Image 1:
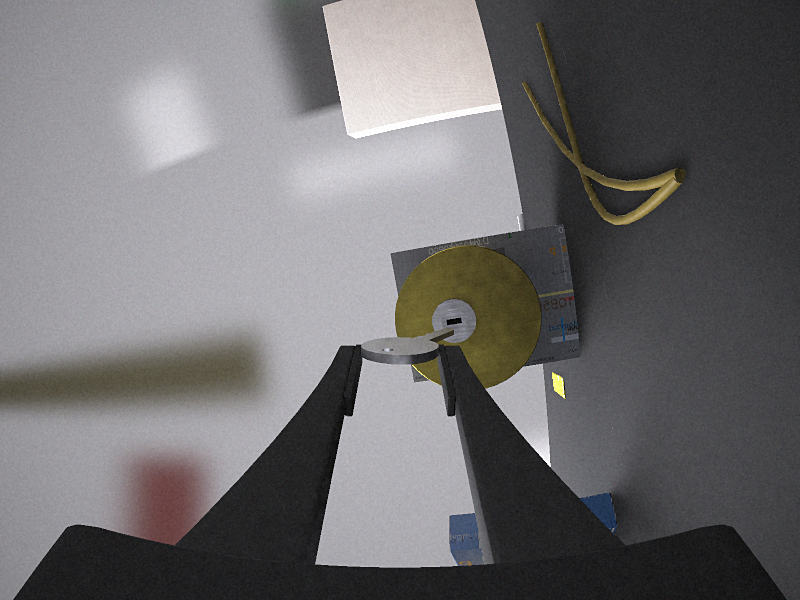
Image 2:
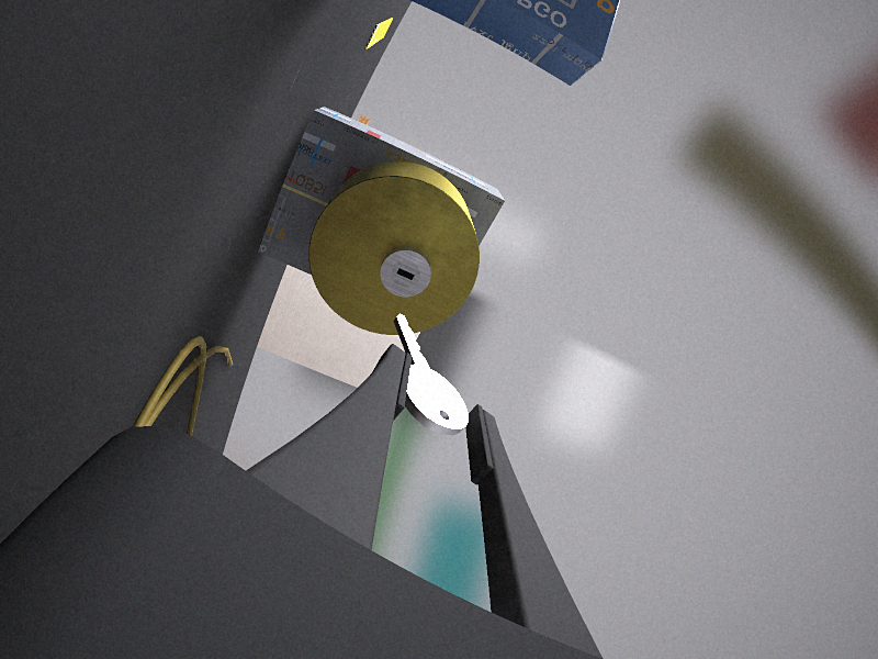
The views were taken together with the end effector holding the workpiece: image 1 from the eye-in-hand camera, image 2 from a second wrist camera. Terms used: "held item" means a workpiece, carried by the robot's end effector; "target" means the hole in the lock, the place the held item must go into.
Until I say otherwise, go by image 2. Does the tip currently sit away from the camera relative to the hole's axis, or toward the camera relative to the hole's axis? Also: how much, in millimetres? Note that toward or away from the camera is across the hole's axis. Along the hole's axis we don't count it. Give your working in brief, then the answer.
Tip at (400, 316), hole at (405, 274)
Gap along the axis ≈ 35.4 mm
Pushed straight in, it lands at (403, 279)
Its miss has a component of 5.5 px away from the camera
Scale that way ≈ 2.04 px/mm
Offset = 5.5 / 2.04 = 2.7 mm
So: Away, 2.7 mm

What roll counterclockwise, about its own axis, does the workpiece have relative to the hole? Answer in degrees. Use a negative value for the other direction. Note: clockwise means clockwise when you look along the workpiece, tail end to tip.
-11

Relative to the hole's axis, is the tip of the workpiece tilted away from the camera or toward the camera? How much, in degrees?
Toward, 13°

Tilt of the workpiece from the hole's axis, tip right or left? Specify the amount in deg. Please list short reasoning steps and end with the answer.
Tip at (400, 316)
50 mm back along its center line: (441, 418)
If it were straight, that would be at (394, 396)
The difference has a component of 49.5 px right
At about 3.26 px/mm, that's 49.5 / 3.26 = 15.2 mm
Its tail end leans asin(15.2 / 50) = 18° that way, so its tip points left
So: Left, 18°
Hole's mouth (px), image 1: (454, 321)
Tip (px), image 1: (449, 330)
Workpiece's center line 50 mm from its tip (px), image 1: (387, 354)
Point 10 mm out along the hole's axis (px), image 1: (453, 325)
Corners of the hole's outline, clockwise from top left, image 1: (446, 319), (461, 317), (461, 322), (447, 325)
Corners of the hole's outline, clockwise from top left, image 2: (399, 267), (414, 274), (411, 280), (396, 273)
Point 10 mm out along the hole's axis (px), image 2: (404, 283)
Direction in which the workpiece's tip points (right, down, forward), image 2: [-0.31, -0.66, 0.68]
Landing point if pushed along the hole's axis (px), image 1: (453, 316)

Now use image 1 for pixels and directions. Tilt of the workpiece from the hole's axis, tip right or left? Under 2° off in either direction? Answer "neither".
Right

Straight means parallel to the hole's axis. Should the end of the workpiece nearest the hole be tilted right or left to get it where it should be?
left
